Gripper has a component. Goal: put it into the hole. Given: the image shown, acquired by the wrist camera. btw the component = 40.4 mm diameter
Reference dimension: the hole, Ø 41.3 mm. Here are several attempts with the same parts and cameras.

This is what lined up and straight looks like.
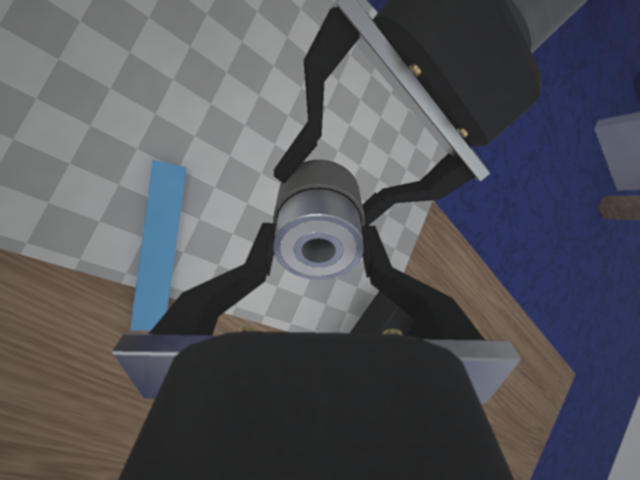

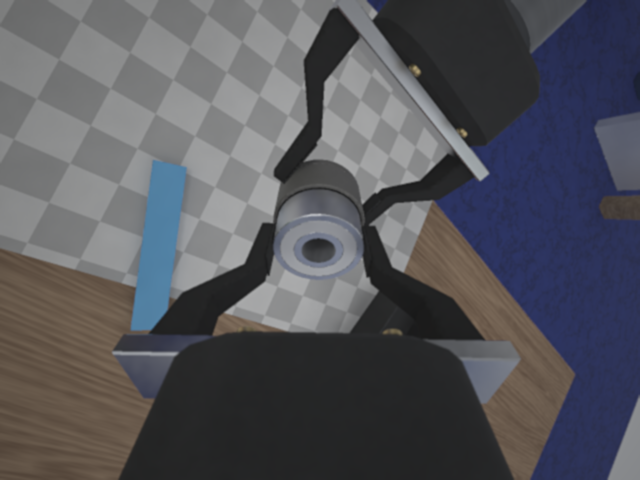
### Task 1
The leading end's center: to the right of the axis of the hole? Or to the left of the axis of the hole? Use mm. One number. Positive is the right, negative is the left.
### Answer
0.0
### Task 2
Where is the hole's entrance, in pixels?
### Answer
(318, 224)

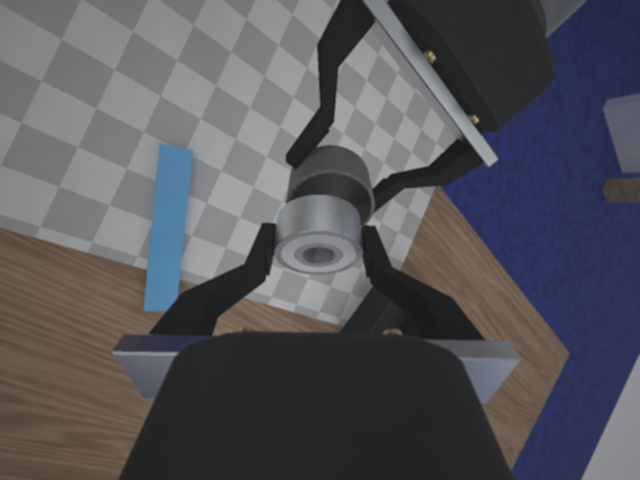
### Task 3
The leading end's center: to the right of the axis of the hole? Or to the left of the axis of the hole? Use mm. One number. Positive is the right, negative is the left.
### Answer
-5.8
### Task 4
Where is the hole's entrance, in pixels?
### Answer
(330, 209)

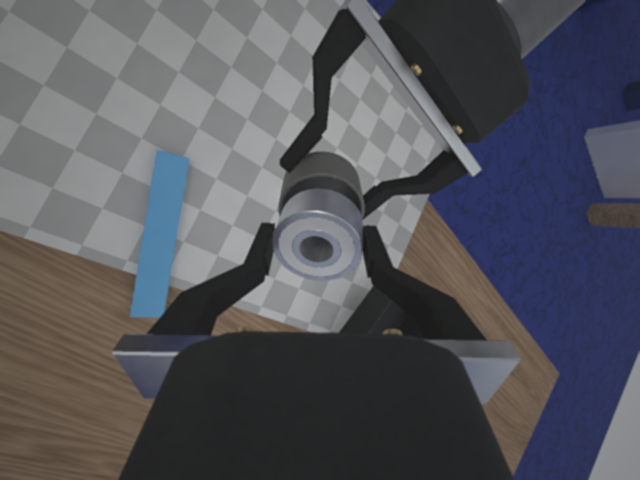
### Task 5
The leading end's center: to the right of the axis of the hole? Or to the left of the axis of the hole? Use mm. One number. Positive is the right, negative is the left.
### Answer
0.0
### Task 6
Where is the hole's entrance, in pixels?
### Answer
(321, 212)

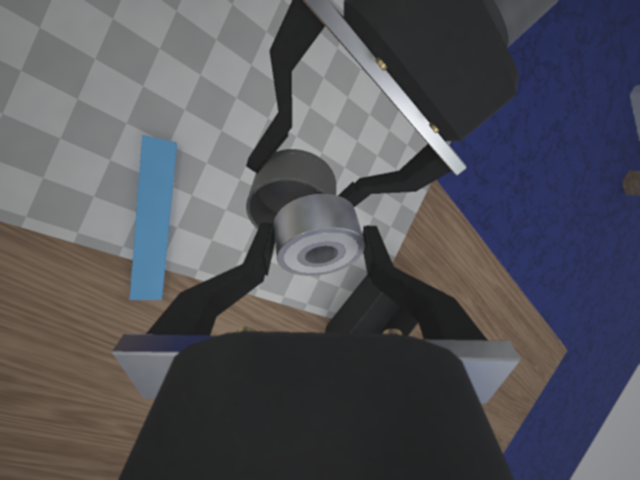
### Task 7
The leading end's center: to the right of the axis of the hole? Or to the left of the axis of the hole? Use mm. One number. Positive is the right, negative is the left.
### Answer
12.5
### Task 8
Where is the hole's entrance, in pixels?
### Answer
(291, 215)
